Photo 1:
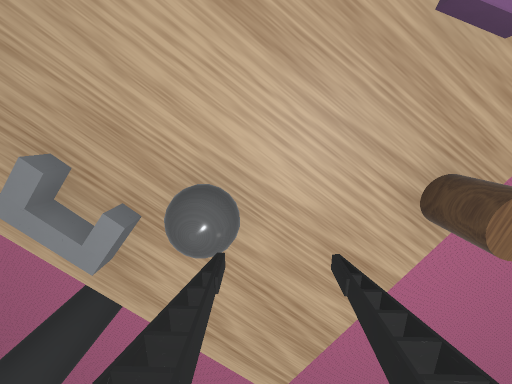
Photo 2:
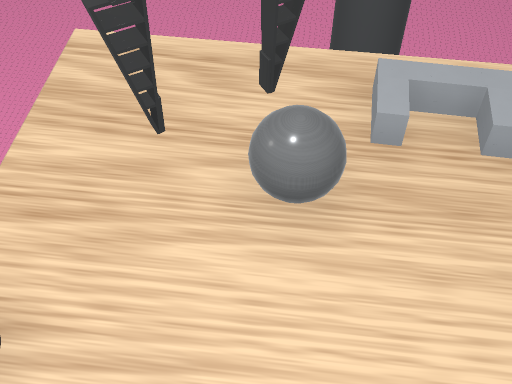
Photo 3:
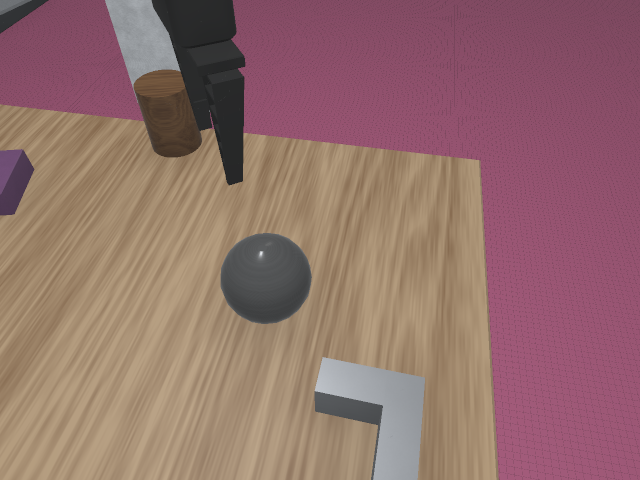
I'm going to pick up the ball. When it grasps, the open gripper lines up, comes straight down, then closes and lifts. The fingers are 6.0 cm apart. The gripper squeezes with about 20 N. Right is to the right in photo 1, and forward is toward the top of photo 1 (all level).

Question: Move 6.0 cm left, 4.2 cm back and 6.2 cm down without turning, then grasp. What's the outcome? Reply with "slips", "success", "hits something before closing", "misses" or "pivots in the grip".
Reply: misses

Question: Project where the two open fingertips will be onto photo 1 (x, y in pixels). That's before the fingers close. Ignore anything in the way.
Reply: (170, 263) and (238, 264)

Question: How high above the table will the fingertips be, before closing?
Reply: 3.9 cm

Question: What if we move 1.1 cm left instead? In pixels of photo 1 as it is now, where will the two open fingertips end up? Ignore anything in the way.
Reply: (206, 259) and (312, 261)

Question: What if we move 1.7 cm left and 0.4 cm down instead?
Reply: (197, 255) and (299, 256)
